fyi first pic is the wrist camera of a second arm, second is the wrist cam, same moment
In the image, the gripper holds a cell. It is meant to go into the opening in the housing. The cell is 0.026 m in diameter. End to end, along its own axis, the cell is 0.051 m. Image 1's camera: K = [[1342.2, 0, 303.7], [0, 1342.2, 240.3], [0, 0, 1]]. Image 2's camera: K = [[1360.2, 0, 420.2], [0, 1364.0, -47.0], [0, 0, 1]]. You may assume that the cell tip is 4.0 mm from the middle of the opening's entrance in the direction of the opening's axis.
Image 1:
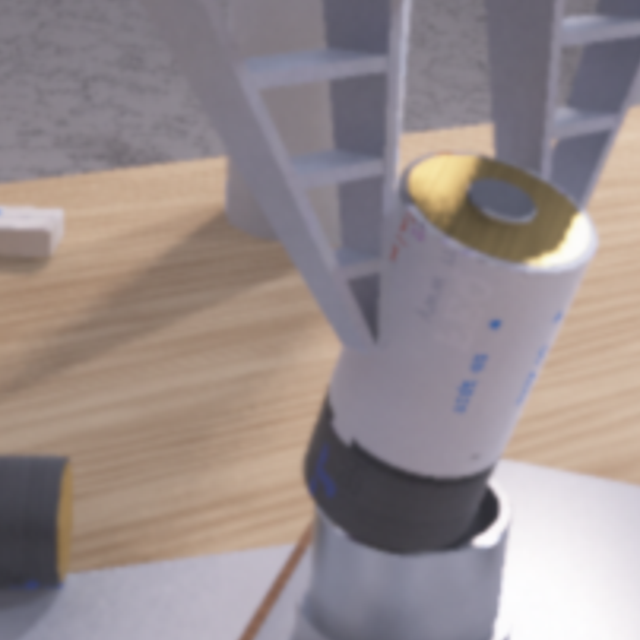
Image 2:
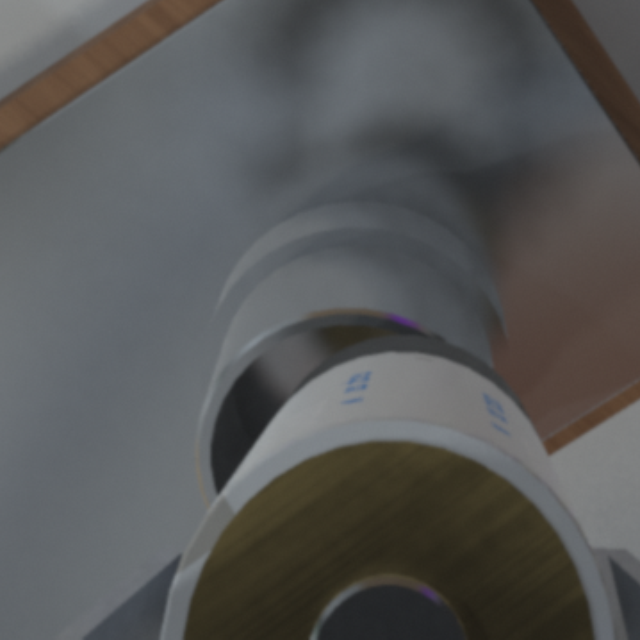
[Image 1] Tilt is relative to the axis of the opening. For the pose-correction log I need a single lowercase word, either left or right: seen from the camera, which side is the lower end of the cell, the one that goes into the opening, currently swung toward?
left

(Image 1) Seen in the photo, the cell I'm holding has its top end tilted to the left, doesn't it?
No

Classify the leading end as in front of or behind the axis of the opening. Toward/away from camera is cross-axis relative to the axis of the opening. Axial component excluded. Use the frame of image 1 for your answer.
in front

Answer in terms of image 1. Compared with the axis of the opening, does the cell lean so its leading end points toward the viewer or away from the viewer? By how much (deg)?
away, 13°

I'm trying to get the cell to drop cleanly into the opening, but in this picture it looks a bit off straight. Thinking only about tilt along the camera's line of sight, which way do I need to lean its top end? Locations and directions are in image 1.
Away from the camera

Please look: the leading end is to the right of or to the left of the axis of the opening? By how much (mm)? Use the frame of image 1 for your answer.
left, 3.8 mm

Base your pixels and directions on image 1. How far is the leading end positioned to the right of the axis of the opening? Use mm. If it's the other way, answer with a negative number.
-3.8
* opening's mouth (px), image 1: (412, 498)
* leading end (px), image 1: (388, 485)
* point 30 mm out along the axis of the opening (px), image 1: (428, 313)
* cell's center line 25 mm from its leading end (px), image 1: (439, 356)
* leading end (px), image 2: (403, 480)
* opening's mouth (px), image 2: (349, 457)
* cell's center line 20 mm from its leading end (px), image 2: (399, 531)
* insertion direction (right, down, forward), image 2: [-0.01, -0.14, 0.99]
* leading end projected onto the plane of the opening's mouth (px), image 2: (403, 458)
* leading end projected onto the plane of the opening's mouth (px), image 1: (386, 508)

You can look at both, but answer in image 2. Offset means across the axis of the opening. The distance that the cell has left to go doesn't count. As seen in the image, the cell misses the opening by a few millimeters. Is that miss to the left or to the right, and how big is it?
To the right, 5.2 mm

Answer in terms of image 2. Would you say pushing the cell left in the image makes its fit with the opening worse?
No

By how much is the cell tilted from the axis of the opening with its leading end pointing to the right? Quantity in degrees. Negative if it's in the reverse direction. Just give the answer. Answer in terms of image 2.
1
